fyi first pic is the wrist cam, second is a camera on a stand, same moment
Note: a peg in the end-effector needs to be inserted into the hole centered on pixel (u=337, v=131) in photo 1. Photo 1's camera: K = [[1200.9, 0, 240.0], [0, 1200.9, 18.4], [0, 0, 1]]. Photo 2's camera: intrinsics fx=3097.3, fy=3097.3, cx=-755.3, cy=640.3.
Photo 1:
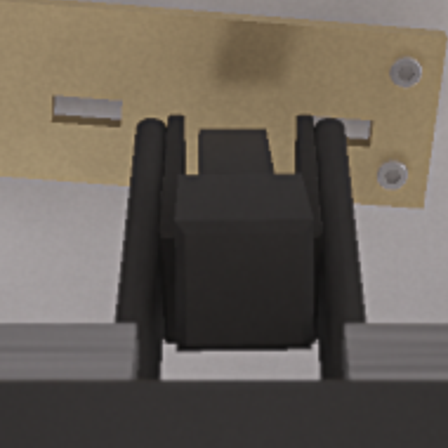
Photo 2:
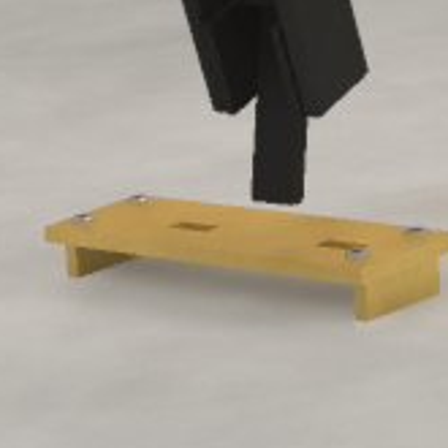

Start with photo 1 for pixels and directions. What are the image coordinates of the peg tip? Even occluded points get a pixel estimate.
(232, 139)
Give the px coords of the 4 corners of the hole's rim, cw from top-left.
(304, 115), (373, 120), (370, 147), (301, 142)
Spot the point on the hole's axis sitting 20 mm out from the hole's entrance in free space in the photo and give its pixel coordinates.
(349, 189)
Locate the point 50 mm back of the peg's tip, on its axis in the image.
(243, 268)
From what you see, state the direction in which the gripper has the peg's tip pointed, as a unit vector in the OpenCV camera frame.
[-0.03, -0.16, 0.99]
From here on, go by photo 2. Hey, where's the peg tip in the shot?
(276, 203)
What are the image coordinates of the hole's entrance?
(341, 245)
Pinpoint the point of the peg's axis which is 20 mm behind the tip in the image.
(282, 99)
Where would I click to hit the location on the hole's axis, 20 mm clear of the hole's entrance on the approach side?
(336, 142)
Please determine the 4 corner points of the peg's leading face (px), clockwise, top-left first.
(254, 201), (262, 200), (299, 204), (291, 205)
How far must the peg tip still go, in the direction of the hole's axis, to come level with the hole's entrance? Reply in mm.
7 mm
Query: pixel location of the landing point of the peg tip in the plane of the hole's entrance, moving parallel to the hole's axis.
(278, 237)
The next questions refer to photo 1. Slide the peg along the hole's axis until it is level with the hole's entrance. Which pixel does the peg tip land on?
(232, 121)
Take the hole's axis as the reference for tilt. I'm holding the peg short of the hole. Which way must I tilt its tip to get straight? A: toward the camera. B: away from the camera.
A
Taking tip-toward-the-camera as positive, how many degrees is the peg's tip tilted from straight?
-8 degrees
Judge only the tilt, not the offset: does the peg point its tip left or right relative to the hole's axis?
left
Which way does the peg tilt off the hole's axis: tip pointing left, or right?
left
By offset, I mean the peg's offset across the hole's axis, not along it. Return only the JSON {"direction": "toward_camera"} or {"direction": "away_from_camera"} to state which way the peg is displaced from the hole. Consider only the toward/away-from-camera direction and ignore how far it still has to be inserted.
{"direction": "toward_camera"}
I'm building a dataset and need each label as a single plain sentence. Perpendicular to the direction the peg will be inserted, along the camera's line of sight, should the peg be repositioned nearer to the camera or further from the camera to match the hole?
It should be repositioned further from the camera.
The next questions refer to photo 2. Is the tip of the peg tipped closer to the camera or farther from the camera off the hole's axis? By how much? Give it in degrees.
closer, 5°
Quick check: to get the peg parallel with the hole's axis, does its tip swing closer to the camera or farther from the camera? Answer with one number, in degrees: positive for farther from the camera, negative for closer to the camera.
5
